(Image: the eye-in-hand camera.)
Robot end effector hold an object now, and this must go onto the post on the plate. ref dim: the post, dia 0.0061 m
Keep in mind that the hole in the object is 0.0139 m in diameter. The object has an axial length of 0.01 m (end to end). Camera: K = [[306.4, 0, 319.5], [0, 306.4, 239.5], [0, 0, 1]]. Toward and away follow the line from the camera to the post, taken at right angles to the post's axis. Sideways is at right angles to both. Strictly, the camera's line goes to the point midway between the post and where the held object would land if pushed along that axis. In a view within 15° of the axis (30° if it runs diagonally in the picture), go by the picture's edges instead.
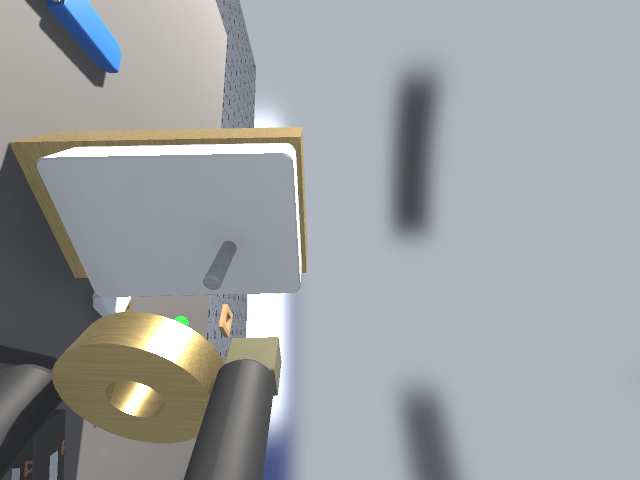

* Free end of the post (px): (211, 284)
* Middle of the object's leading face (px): (156, 364)
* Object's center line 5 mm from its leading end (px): (146, 381)
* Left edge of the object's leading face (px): (84, 336)
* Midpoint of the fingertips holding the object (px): (143, 377)
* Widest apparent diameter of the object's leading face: 149 px
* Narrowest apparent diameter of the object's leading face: 88 px
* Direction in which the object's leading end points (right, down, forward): [0.06, -0.49, 0.87]
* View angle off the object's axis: 58 degrees
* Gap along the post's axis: 29 mm
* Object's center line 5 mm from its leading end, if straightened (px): (147, 381)
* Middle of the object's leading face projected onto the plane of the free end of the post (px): (194, 293)
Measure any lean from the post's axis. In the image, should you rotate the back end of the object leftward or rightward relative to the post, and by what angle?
Rightward, 3°
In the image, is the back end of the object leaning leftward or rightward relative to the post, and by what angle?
Leftward, 3°
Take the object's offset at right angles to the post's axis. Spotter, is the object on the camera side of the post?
No
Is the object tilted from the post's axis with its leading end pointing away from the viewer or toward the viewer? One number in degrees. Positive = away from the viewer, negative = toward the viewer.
-3
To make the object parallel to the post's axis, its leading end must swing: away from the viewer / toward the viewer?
Away
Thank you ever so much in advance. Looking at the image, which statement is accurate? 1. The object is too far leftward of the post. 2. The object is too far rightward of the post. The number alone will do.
1
